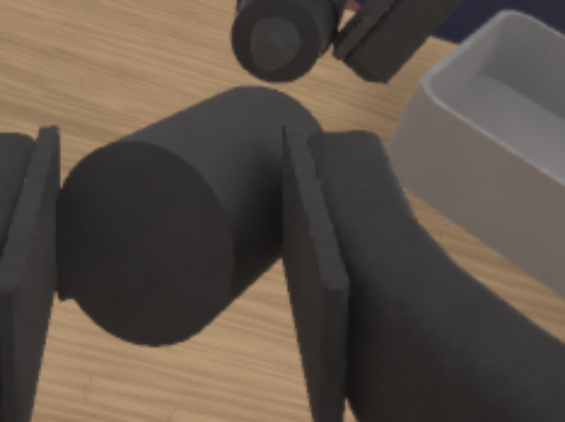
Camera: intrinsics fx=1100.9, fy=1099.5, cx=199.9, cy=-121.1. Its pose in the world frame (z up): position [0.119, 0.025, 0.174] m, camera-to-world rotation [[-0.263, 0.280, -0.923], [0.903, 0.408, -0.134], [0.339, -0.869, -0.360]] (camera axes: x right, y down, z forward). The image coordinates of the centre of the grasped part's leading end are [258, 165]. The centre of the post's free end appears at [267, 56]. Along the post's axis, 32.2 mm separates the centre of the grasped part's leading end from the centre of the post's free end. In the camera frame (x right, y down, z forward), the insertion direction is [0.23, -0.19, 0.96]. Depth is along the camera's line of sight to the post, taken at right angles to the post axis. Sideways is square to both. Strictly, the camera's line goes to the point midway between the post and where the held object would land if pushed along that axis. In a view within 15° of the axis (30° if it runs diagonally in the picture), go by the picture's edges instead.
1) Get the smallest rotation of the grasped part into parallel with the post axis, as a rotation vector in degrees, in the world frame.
[-2, 5, 14]
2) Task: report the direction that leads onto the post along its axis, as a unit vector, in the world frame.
[-0.99, 0.00, -0.10]
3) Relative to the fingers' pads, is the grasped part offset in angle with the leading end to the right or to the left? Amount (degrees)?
26 degrees right
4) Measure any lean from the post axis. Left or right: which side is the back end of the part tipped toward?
Left
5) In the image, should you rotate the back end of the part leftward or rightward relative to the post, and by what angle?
Rightward, 14°
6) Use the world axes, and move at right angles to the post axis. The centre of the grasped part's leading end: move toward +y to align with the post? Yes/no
no
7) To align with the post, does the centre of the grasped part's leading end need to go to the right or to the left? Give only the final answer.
left
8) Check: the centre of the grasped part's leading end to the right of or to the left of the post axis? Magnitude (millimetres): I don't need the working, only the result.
4.5 mm right
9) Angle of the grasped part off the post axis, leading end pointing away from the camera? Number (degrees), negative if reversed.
5
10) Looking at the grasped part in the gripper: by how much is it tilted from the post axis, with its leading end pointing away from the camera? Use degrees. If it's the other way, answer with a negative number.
5
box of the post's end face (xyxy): [252, 41, 283, 70]
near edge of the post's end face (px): [273, 42]
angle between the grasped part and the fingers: 28 degrees
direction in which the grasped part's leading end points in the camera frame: [0.41, 0.00, 0.91]
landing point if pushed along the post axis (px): [299, 64]
